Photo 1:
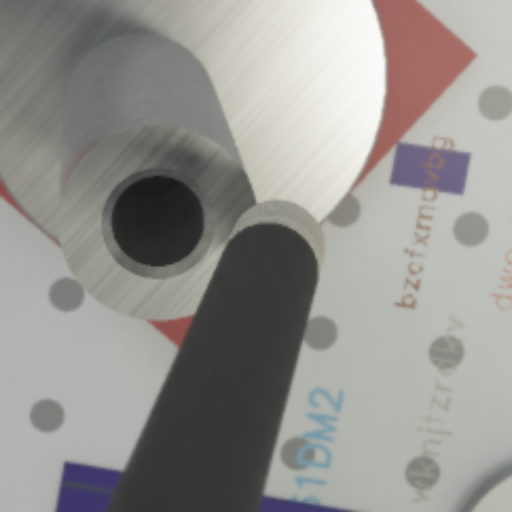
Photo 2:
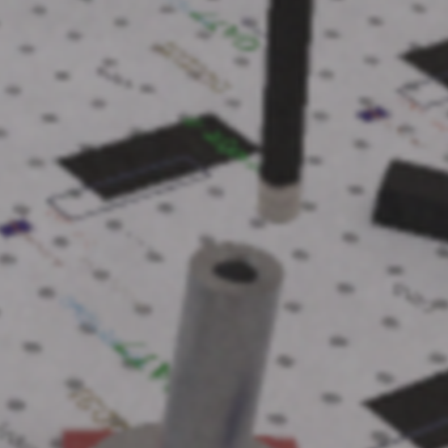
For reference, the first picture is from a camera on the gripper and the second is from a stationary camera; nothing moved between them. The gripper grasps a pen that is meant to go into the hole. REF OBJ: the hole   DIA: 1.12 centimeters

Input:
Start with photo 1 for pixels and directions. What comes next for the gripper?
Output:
Swing the pen's tail end 10° to the right, pivoting on its leading end. Move the pen 13.3 mm to the left. Then guide it straight in.
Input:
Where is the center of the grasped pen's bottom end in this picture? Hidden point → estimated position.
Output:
(278, 244)
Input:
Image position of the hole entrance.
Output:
(158, 223)
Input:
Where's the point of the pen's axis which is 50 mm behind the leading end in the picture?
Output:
(233, 373)
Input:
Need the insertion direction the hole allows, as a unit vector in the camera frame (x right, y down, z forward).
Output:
[0.02, -0.20, 0.98]
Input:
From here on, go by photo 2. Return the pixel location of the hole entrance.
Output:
(236, 268)
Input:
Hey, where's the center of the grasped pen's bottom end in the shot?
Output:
(278, 213)
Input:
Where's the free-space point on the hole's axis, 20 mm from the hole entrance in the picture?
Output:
(249, 200)
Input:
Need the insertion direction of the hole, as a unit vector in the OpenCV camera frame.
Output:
[-0.05, 0.77, 0.64]
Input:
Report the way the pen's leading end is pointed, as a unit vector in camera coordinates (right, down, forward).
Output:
[0.08, 0.69, 0.72]
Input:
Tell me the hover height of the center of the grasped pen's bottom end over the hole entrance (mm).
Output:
11.1 mm
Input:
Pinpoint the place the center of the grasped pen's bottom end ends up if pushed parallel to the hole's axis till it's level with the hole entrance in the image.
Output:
(270, 250)
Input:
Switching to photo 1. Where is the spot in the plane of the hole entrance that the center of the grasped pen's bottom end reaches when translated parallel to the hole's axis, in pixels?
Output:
(269, 221)
